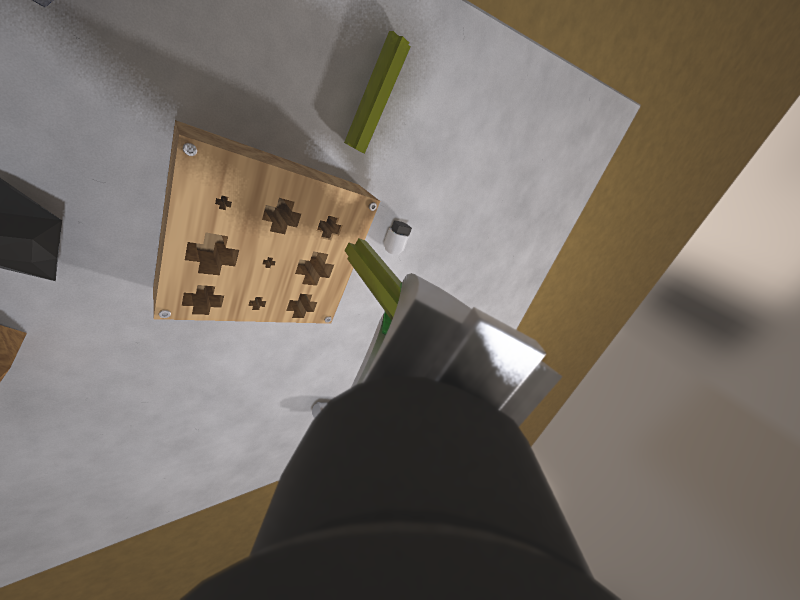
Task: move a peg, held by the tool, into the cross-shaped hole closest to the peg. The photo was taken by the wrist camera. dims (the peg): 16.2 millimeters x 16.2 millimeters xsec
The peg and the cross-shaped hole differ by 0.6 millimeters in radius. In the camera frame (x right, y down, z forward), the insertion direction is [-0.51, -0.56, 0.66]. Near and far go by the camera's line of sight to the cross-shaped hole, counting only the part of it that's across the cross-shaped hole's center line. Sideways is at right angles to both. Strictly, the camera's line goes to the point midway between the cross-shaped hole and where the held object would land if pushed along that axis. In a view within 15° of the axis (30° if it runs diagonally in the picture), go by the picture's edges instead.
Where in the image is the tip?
[356, 249]
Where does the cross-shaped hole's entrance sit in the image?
[329, 227]
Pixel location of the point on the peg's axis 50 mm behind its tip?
[391, 294]
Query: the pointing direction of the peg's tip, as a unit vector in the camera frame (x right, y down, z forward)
[-0.48, -0.60, 0.64]
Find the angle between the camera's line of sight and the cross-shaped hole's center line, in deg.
32°
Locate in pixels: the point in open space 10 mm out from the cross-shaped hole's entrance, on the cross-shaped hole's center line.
[334, 233]
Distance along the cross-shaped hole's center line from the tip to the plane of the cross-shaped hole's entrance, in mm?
44.4 mm
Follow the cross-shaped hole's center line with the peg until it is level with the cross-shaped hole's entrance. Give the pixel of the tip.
[331, 222]
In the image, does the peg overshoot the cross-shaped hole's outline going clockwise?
Yes.
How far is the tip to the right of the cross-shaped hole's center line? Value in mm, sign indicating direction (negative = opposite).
3.7
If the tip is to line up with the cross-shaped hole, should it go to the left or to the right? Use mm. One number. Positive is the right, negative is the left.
-3.7
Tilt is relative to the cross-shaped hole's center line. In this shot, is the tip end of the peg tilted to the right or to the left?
It's tilted to the right.
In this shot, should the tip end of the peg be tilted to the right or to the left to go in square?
It should be tilted to the left.
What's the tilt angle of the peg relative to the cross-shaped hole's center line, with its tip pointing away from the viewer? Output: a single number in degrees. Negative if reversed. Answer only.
-1
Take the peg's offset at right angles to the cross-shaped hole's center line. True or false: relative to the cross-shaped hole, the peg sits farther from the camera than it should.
False
